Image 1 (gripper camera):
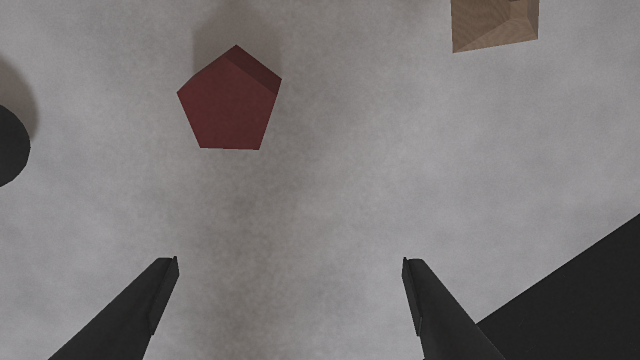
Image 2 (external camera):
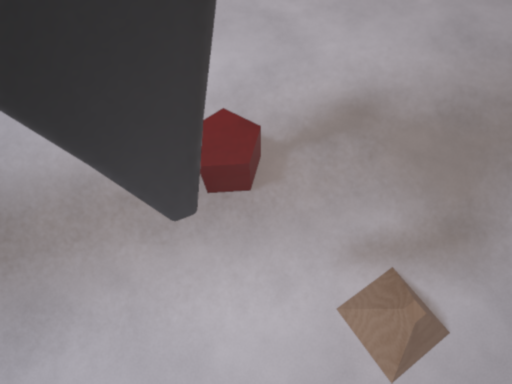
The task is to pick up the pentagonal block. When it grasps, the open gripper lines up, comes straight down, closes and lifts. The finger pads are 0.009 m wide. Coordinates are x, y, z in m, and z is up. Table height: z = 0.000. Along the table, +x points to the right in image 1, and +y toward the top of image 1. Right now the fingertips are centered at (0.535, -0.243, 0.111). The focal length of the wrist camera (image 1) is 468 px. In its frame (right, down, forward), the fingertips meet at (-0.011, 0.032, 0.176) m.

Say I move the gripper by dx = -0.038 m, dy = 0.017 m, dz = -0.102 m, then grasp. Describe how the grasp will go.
It's held firmly, and lifts cleanly.
